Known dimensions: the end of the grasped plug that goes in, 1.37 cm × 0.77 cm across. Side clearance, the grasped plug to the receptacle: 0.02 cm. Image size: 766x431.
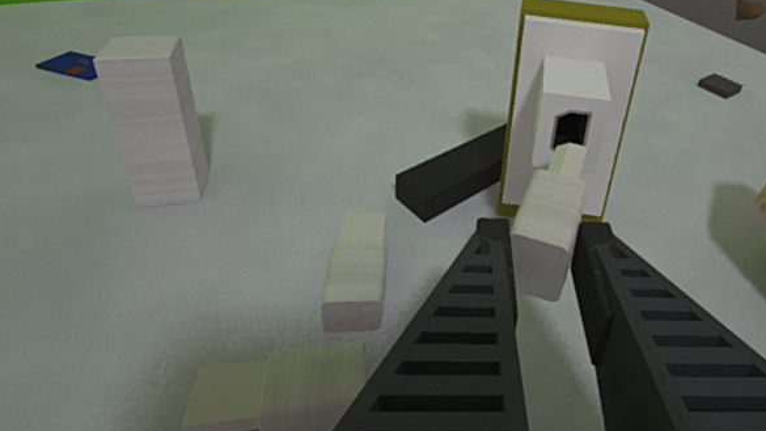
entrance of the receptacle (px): (569, 134)
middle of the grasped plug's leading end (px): (568, 164)
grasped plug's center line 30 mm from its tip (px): (542, 242)
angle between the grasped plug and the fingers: 20°
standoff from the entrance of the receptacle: 0.89 cm
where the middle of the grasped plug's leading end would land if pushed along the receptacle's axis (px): (568, 145)
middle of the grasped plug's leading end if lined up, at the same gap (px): (570, 152)
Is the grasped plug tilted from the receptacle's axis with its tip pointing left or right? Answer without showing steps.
right
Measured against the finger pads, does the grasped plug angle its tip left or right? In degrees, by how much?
right, 20°
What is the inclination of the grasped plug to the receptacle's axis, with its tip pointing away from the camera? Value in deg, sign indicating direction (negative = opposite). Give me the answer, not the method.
1
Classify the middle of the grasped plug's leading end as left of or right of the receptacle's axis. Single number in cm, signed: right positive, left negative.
-0.06
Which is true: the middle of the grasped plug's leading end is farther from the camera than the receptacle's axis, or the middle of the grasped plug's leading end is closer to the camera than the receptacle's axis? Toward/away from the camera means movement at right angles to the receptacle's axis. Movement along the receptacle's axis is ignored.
farther
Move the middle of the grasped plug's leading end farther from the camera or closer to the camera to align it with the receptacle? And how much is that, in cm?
closer, 0.37 cm
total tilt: 12°
